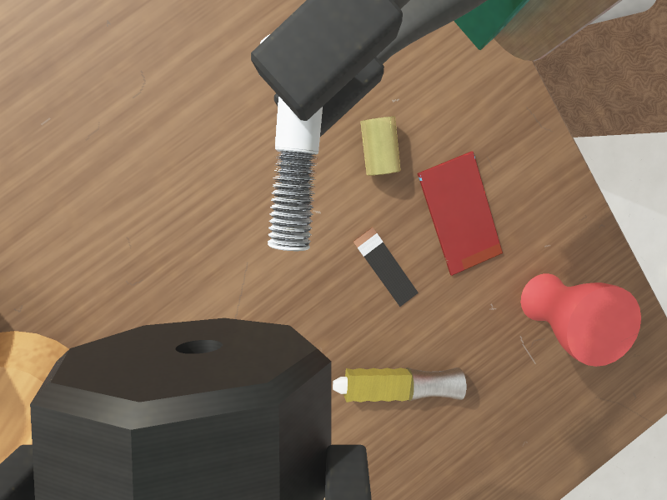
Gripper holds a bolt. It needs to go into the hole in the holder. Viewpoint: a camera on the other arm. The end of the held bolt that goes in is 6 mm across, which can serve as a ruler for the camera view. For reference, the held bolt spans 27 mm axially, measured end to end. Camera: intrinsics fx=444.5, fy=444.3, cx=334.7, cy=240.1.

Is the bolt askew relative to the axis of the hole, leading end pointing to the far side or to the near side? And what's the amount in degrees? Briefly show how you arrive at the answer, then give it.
If it were straight, the bolt would be seen about 85° from end-on
It's seen about 79° from end-on
Its back end leans 85 - 79 = 6° to the near side, so its leading end points to the far side
=> far side, 6°

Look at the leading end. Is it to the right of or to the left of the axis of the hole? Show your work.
Leading end at [288, 246], hole at [199, 346]
Gap along the axis ≈ 17.5 mm
Pushed straight in, it lands at [289, 370]
Its miss has a component of 89.8 px right
Scale that way ≈ 6.69 px/mm
Offset = 89.8 / 6.69 = 13.4 mm
=> right

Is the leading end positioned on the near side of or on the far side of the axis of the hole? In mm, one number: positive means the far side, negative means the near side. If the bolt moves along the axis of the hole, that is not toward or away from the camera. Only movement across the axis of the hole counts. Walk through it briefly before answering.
Leading end at [288, 246], hole at [199, 346]
Gap along the axis ≈ 17.5 mm
Pushed straight in, it lands at [289, 370]
Its miss has a component of 29.7 px to the near side
Scale that way ≈ 2.14 px/mm
Offset = 29.7 / 2.14 = 13.9 mm
=> -13.9
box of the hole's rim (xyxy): [175, 339, 222, 353]
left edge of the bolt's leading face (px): [267, 245]
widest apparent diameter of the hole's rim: 47 px
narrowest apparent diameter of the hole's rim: 13 px
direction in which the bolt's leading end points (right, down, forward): [-0.10, 0.98, 0.16]
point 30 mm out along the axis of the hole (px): [195, 163]
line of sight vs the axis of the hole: 73°
